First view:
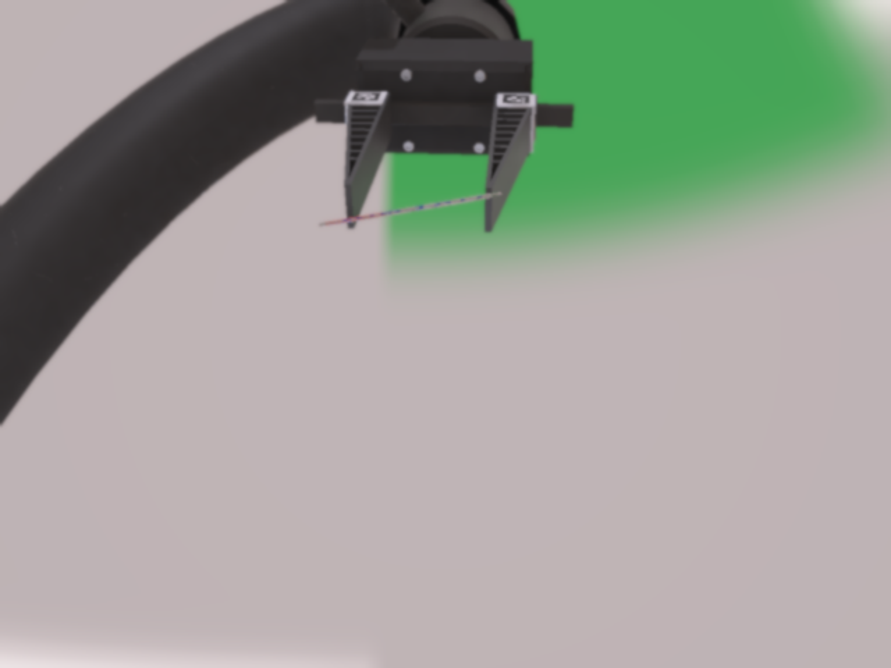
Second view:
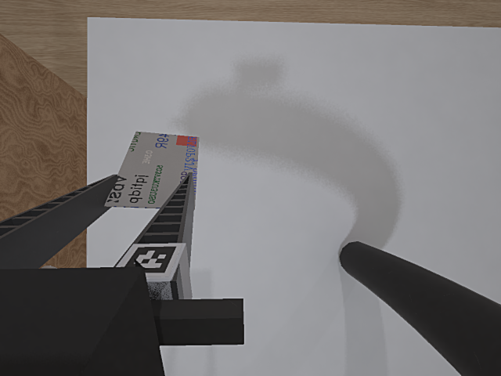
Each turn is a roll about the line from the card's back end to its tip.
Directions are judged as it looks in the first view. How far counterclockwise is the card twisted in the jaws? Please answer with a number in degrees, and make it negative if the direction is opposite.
11
